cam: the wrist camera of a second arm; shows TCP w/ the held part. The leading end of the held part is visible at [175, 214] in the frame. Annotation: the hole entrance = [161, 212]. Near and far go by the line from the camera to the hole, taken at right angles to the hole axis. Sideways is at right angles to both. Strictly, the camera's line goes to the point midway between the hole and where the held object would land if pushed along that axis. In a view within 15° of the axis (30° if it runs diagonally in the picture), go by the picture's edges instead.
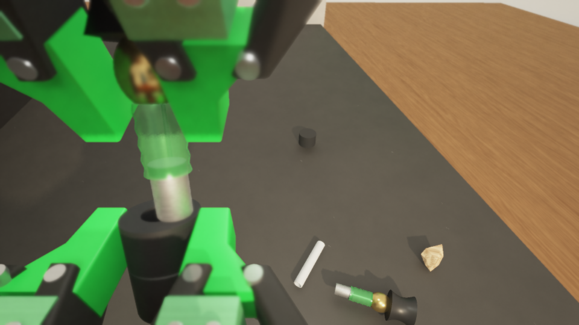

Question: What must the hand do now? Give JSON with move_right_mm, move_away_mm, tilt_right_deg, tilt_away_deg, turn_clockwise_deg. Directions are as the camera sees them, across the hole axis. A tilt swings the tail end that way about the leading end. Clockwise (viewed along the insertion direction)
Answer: {"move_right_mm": -4.0, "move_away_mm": 3.4, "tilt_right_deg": 1, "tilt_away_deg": 0, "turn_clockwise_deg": 0}
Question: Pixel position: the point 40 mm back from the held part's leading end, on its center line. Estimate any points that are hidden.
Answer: [153, 80]
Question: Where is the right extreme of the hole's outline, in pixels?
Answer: [180, 208]
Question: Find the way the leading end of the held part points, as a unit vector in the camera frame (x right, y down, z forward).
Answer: [0.01, 0.94, 0.33]
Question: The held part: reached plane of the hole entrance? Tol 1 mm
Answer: yes
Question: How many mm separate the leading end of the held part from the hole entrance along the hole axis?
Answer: 0 mm
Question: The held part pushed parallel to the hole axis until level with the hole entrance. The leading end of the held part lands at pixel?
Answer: [175, 214]
